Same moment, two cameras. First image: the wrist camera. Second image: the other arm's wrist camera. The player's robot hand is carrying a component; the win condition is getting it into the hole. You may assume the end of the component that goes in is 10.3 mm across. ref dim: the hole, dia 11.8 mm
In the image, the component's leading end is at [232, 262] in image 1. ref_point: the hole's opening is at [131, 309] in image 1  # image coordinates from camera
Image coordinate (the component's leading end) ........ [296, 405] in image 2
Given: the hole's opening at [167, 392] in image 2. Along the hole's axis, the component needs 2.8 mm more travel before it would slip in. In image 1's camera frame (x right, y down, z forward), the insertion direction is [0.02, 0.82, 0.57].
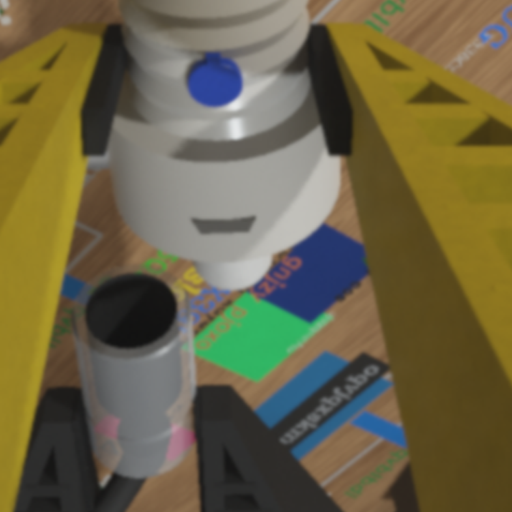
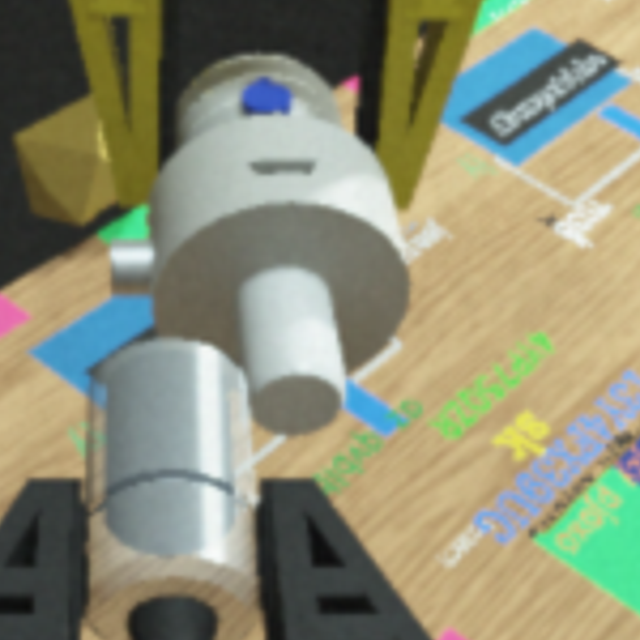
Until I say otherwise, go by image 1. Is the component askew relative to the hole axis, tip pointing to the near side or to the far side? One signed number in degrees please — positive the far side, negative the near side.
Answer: -1.8

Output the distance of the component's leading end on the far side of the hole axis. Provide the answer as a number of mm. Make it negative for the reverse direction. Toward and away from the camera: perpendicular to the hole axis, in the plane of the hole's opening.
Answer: 4

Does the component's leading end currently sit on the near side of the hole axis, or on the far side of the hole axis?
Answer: Far side

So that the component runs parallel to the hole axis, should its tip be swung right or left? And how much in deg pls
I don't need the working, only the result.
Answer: 1.8 degrees left

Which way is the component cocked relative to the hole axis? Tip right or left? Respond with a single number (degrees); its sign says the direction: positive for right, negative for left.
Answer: 1.8

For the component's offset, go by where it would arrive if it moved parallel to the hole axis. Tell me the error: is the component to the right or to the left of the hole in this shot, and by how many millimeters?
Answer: To the right, 13 millimeters

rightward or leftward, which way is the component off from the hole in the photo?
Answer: rightward
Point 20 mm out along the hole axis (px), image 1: [119, 197]
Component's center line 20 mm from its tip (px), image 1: [224, 145]
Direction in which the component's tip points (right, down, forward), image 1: [0.06, 0.84, 0.55]
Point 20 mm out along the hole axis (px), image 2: [164, 251]
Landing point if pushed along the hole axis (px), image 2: [298, 426]
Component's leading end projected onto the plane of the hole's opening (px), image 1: [232, 277]

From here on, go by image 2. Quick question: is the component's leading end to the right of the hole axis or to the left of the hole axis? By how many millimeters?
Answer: 12 mm right

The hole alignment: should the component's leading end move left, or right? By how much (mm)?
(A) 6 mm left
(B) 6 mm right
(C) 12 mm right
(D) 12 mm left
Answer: D
